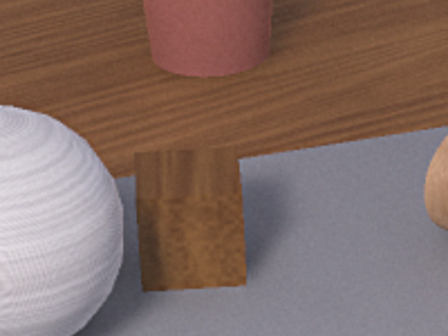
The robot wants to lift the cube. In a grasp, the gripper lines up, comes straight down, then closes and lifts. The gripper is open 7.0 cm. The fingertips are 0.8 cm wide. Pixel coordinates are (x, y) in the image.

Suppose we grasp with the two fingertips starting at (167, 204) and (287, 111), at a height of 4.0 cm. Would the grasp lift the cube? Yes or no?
No
